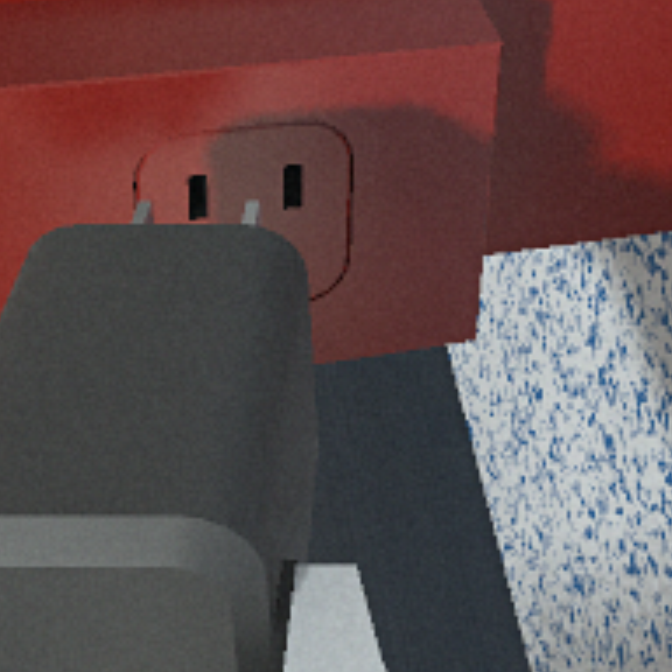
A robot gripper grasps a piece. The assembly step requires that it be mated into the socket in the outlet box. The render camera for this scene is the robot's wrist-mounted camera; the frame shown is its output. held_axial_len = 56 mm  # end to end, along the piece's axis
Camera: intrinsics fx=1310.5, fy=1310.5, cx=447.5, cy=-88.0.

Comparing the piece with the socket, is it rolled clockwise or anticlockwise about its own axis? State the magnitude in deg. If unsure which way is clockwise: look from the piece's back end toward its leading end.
Anticlockwise, 3 degrees
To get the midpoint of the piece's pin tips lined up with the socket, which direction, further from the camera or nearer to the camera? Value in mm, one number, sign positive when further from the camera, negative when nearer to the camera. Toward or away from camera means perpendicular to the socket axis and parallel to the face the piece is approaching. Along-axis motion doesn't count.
10.3
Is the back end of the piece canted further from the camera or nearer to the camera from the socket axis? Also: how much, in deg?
Nearer, 2 degrees
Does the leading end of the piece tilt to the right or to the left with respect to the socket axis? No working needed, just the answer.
Right
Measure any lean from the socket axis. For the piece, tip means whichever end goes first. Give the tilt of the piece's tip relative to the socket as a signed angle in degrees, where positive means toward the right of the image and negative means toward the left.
+15°
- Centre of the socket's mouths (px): (246, 222)
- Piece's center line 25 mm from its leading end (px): (165, 414)
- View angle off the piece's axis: 41 degrees
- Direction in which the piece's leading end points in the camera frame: [0.00, -0.42, 0.91]
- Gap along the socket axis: 16.7 mm
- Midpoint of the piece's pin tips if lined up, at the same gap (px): (262, 307)
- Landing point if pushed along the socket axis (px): (193, 170)
